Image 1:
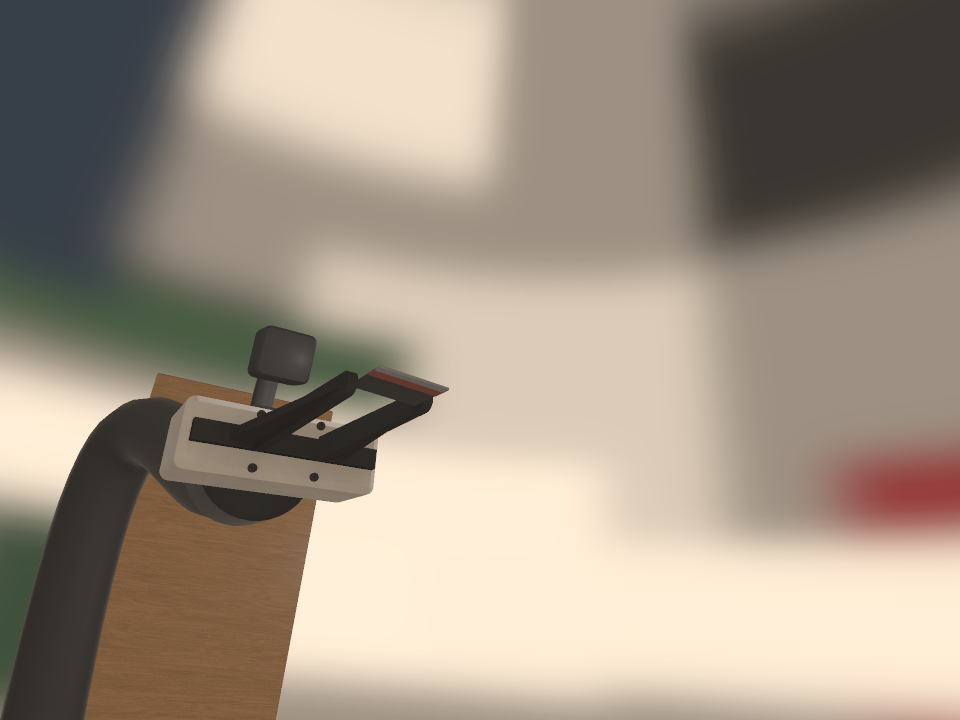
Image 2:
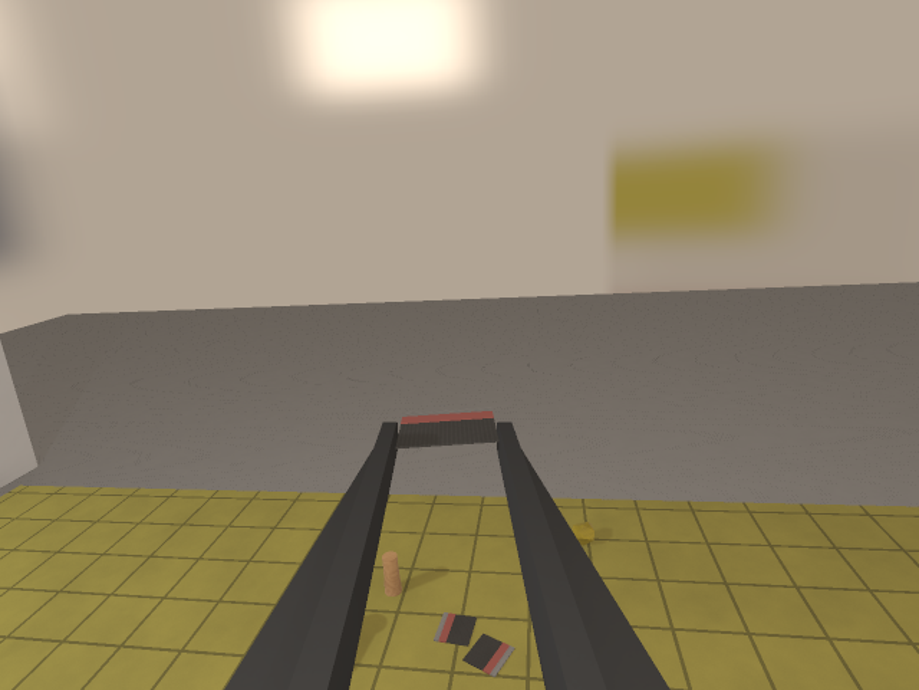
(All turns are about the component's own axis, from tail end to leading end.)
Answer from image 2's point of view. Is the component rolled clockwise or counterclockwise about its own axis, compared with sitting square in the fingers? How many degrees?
Counterclockwise, 4°
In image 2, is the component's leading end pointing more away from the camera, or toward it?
Away
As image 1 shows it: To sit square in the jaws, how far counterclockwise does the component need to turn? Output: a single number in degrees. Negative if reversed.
4
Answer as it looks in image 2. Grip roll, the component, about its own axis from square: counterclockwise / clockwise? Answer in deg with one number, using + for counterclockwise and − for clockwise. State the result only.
4
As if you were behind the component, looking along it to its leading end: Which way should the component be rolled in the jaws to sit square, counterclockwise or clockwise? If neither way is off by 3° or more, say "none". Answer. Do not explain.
Clockwise
